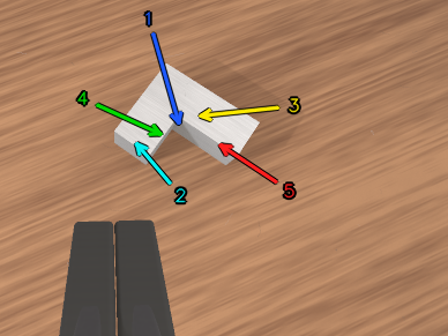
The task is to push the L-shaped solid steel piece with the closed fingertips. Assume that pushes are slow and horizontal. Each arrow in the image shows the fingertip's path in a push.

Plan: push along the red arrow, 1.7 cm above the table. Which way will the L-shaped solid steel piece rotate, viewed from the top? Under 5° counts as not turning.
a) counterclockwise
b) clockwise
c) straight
c
